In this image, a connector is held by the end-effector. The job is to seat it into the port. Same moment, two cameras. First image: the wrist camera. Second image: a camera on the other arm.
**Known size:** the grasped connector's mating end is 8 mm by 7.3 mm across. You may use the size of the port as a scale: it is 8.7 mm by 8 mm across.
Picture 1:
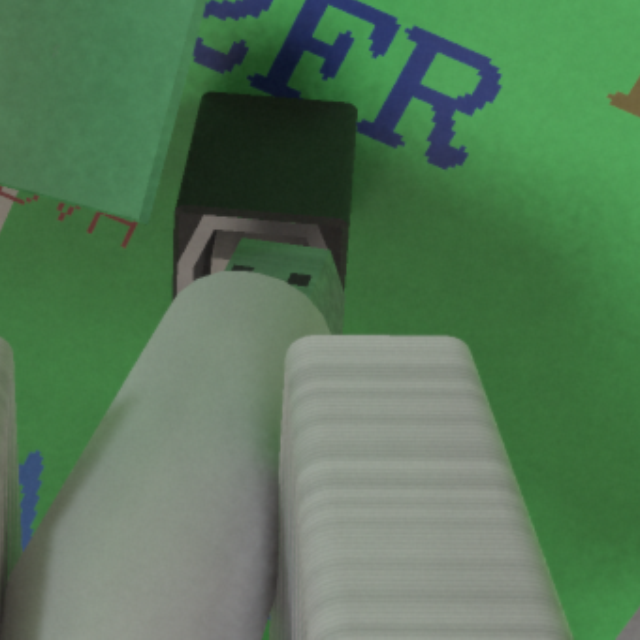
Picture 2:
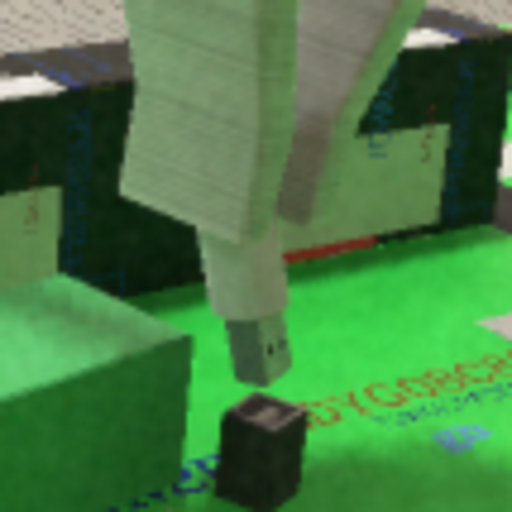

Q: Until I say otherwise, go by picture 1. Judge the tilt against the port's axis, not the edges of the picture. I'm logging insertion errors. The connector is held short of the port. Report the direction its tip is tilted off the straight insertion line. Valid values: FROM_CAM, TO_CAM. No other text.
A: FROM_CAM
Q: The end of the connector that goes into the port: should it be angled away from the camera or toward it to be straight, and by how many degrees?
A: Toward the camera, 12°
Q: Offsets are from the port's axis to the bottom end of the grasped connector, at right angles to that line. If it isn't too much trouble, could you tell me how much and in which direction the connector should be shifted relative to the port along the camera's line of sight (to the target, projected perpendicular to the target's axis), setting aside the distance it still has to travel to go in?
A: 2.6 mm away from the camera
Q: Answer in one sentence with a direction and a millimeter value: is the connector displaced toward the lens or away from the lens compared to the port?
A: It is displaced 2.6 mm toward the lens.
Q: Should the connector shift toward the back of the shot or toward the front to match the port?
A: Toward the back
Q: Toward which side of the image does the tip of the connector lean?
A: Right
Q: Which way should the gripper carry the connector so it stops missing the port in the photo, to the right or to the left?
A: It should carry it to the left.
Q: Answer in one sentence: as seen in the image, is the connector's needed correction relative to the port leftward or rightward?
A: Its needed correction is leftward.
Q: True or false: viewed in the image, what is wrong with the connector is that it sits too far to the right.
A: True
